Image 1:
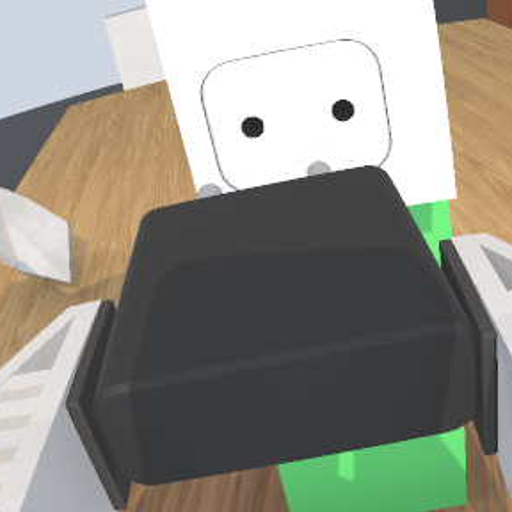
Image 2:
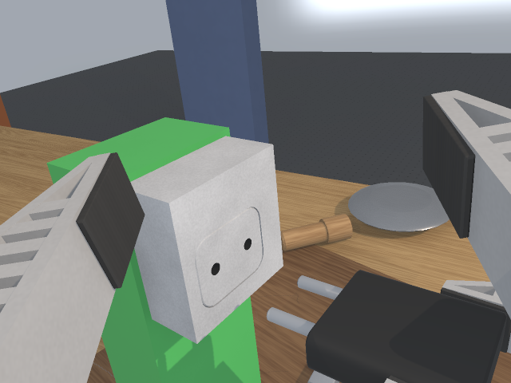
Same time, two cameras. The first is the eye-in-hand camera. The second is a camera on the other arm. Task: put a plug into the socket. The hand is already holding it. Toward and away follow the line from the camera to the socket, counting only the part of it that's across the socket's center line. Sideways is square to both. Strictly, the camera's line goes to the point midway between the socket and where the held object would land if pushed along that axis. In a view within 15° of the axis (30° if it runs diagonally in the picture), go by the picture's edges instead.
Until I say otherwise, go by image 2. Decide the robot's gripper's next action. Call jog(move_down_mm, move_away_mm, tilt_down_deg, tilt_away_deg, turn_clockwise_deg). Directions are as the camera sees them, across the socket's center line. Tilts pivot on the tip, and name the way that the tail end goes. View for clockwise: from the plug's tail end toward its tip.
jog(-6.5, 4.1, 2, -2, 0)

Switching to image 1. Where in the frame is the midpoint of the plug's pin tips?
(264, 182)

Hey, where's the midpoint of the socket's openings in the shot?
(297, 118)

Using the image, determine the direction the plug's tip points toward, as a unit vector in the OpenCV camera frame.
[-0.04, -0.57, 0.82]

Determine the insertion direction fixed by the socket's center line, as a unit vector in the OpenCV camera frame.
[0.00, -0.58, 0.81]

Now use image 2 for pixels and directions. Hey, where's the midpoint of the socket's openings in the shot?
(232, 256)

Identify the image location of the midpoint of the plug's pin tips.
(285, 296)

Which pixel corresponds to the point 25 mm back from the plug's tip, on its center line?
(354, 321)

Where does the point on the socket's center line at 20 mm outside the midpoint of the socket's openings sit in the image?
(275, 272)

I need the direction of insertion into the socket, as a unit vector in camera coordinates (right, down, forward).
[-0.79, -0.20, 0.58]

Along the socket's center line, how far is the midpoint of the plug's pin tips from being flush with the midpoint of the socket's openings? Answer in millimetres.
29.3 mm

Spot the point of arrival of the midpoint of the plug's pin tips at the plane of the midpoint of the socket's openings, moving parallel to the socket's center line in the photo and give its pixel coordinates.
(220, 270)

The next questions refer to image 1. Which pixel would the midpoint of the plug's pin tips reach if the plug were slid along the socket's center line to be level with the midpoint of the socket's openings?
(264, 133)

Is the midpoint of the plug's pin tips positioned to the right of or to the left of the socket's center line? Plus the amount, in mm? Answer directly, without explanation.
7.2 mm left

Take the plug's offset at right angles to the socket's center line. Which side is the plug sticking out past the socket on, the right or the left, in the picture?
left
